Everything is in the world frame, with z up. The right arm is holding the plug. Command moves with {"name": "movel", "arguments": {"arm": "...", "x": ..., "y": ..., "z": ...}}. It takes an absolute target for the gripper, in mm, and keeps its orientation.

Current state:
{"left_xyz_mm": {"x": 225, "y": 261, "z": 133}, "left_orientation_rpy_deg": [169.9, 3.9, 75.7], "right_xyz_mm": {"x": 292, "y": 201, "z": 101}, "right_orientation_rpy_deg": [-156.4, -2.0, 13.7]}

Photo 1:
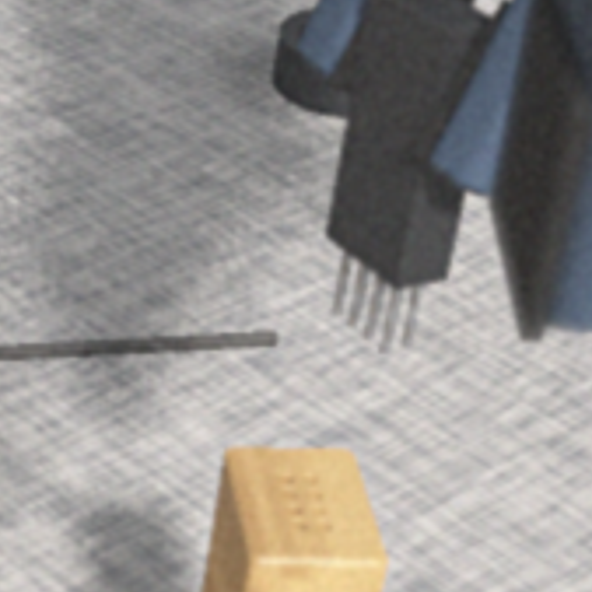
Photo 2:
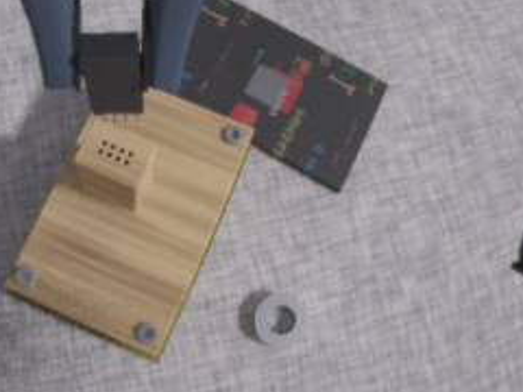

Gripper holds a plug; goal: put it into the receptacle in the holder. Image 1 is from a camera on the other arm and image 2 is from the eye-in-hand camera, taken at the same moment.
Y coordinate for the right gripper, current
201
